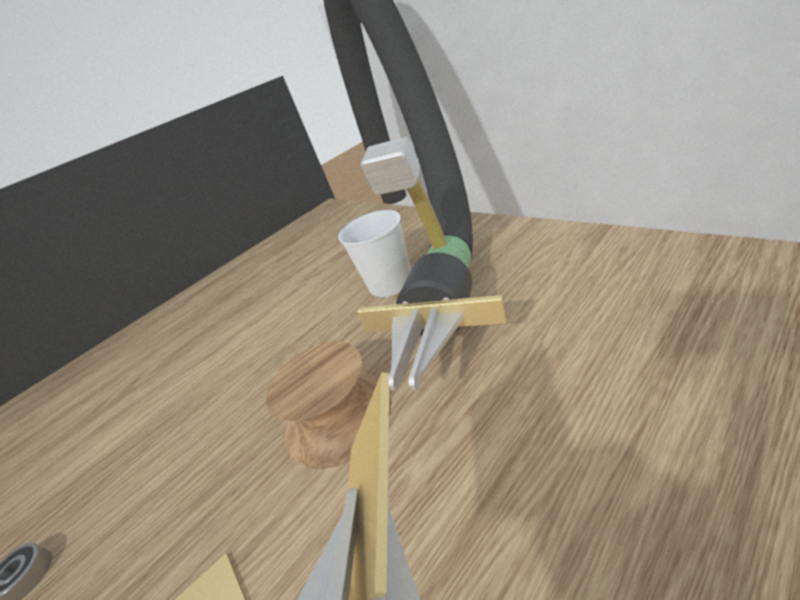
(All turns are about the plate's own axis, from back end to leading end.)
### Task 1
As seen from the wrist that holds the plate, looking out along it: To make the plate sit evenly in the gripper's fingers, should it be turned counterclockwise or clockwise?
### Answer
Counterclockwise
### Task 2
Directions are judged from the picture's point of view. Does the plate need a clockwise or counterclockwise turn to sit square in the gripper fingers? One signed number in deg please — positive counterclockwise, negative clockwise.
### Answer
16
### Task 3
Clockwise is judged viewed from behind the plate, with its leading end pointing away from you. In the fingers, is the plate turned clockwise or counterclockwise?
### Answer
Clockwise
